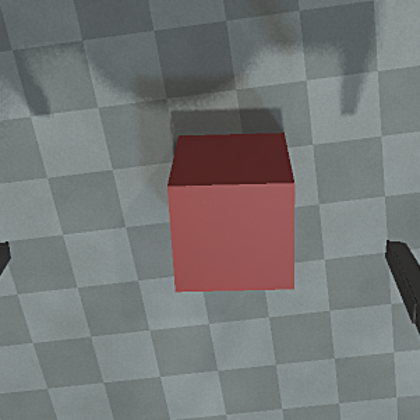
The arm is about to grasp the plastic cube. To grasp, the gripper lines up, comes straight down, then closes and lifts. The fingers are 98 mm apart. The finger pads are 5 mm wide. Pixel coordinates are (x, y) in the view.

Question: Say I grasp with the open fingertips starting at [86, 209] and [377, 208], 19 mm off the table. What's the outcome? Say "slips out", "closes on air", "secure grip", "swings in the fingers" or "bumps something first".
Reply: secure grip
